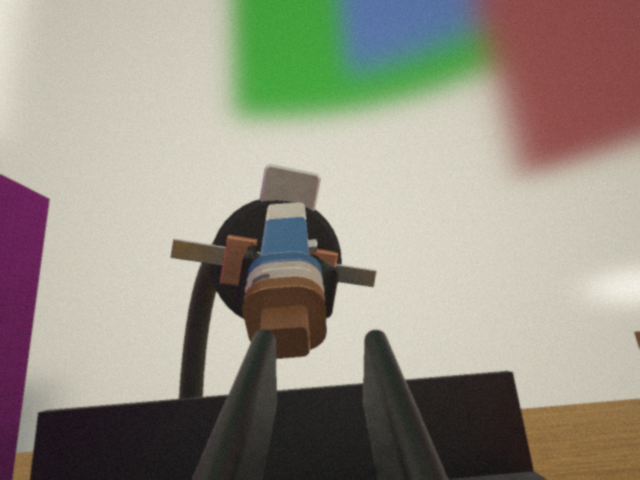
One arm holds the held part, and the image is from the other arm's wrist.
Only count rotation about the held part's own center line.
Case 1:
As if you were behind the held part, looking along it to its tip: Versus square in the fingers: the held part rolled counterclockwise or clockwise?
Clockwise
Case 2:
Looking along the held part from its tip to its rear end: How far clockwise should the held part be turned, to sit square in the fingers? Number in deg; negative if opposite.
15.9
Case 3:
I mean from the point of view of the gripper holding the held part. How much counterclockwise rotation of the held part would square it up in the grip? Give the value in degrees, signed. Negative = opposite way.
15.9
